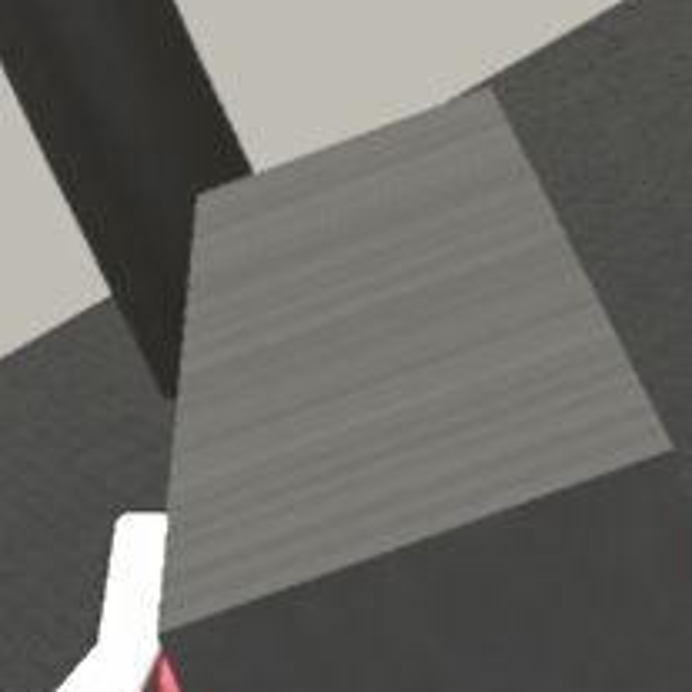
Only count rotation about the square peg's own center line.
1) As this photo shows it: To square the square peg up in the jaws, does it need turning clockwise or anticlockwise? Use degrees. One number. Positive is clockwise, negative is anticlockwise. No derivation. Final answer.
21
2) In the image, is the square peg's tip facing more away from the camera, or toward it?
Away
